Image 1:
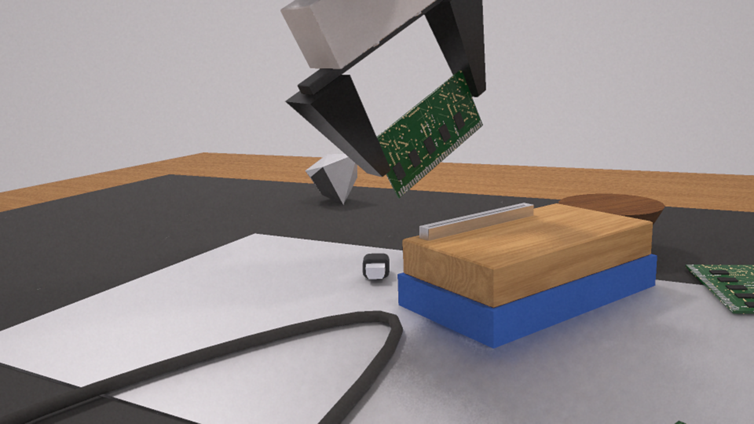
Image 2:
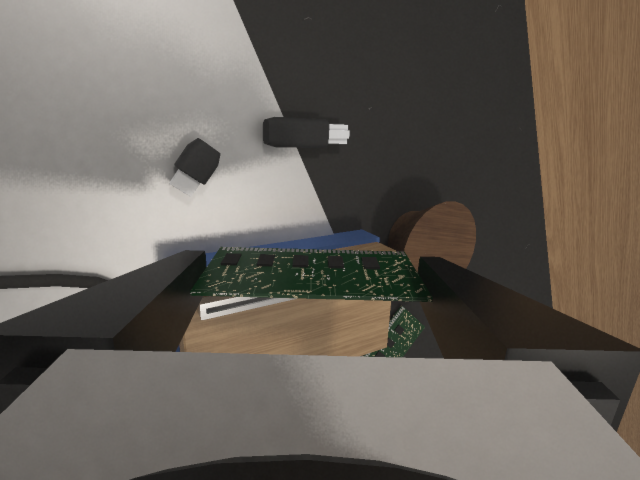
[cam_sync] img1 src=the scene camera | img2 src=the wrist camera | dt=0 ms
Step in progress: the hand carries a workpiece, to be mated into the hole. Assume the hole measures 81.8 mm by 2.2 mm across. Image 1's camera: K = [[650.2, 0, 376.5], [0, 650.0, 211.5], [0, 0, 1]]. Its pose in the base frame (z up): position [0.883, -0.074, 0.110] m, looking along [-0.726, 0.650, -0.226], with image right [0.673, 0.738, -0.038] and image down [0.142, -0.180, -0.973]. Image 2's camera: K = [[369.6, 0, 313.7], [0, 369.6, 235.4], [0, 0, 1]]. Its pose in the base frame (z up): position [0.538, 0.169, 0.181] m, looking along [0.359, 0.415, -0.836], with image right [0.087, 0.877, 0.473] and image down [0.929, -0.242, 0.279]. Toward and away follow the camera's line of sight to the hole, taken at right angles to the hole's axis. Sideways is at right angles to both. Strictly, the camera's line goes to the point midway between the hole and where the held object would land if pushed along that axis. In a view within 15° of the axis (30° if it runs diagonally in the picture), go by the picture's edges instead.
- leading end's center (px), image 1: (442, 160)
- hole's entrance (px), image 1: (479, 215)
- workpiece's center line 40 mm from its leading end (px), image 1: (418, 107)
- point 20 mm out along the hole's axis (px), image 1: (479, 182)
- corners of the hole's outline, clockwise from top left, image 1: (428, 225), (523, 204), (525, 205), (430, 226)
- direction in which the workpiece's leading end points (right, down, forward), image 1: [0.41, 0.77, 0.48]
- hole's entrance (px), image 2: (284, 294)
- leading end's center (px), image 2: (312, 250)
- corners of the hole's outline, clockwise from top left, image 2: (209, 308), (346, 279), (345, 282), (209, 312)
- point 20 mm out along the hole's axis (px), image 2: (300, 311)
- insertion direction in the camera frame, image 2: [-0.47, -0.28, 0.84]
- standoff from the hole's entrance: 3.0 cm
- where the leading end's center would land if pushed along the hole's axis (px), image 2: (285, 232)
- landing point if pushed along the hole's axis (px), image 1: (442, 205)
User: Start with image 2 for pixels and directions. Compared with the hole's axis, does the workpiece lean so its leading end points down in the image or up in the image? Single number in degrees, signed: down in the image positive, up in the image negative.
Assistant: -21.0
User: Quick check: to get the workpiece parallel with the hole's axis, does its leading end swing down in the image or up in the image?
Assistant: down
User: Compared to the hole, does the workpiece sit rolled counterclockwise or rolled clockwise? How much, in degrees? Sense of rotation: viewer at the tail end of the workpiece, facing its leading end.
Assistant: 0.0°
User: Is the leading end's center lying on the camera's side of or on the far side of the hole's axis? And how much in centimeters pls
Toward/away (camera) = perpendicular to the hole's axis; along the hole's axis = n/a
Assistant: camera's side, 2.4 cm
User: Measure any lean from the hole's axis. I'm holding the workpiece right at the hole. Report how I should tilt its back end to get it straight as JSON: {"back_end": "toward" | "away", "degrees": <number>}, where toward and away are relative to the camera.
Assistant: {"back_end": "away", "degrees": 19.9}
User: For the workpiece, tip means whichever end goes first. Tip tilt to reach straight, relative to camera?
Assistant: 19.9° toward the camera.
